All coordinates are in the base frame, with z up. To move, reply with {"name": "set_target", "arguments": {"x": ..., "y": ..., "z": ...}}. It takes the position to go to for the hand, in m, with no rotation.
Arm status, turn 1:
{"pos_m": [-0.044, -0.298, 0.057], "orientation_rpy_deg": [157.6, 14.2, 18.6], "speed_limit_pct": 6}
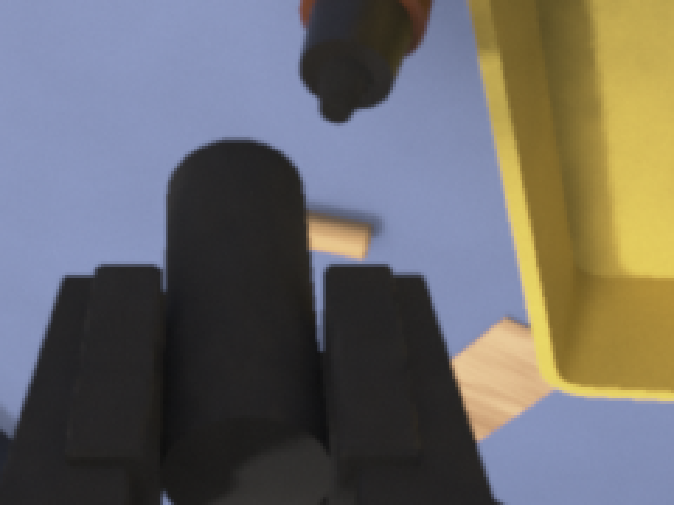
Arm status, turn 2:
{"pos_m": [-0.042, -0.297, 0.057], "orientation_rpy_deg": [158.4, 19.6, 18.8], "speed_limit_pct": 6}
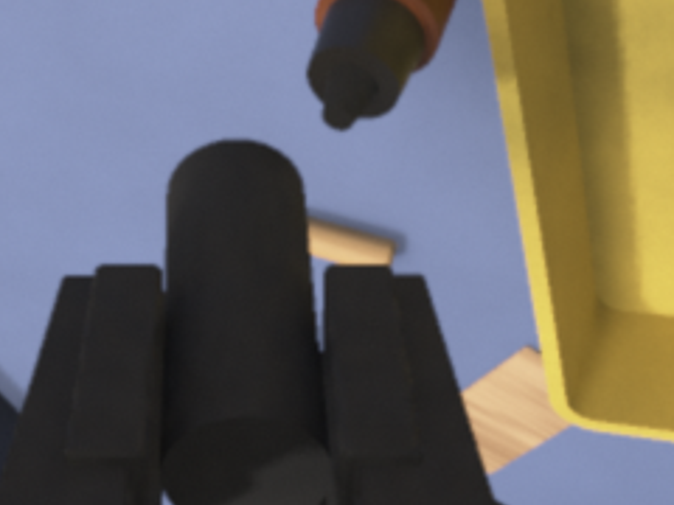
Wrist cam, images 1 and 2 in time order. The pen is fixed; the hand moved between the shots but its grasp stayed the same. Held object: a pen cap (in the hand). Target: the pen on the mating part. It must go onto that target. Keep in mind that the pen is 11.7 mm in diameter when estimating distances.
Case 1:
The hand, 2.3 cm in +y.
{"name": "set_target", "arguments": {"x": -0.042, "y": -0.274, "z": 0.057}}
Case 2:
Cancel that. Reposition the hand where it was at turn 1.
{"name": "set_target", "arguments": {"x": -0.044, "y": -0.298, "z": 0.057}}
